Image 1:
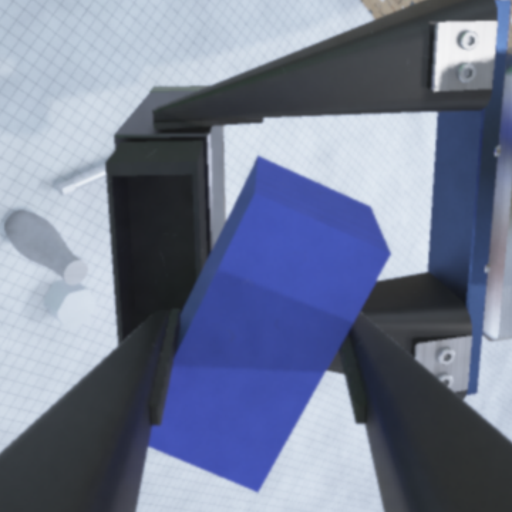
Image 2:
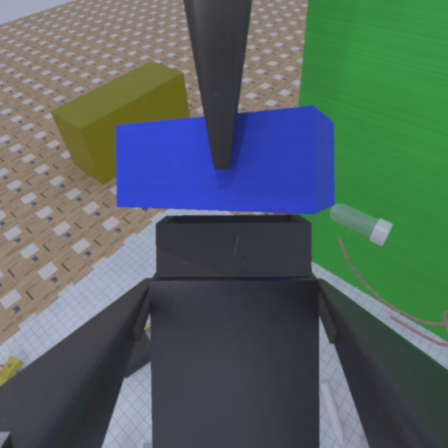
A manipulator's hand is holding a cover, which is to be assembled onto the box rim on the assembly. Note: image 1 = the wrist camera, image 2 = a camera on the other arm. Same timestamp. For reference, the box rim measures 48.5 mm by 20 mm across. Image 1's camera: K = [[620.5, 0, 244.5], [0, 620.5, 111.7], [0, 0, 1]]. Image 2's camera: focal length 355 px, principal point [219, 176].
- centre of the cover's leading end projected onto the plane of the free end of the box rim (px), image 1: [258, 274]
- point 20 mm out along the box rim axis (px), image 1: [141, 313]
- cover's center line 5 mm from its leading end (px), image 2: [224, 188]
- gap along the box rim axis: 6.7 mm
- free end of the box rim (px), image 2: [232, 218]

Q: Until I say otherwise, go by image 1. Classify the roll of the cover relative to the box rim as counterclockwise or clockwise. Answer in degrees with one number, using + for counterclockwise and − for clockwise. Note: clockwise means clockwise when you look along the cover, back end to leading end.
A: -25.6
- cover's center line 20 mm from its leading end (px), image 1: [257, 342]
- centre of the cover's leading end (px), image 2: [224, 206]
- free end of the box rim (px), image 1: [156, 265]
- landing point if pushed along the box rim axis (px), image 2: [224, 230]
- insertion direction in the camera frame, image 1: [0.01, -0.22, 0.98]
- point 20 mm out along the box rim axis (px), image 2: [232, 159]
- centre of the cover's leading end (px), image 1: [259, 288]
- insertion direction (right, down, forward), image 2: [0.01, 1.00, 0.02]

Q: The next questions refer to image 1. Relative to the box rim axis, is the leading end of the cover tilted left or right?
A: right

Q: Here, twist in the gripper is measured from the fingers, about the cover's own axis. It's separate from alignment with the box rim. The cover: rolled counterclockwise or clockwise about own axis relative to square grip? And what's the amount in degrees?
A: clockwise, 25.6 degrees
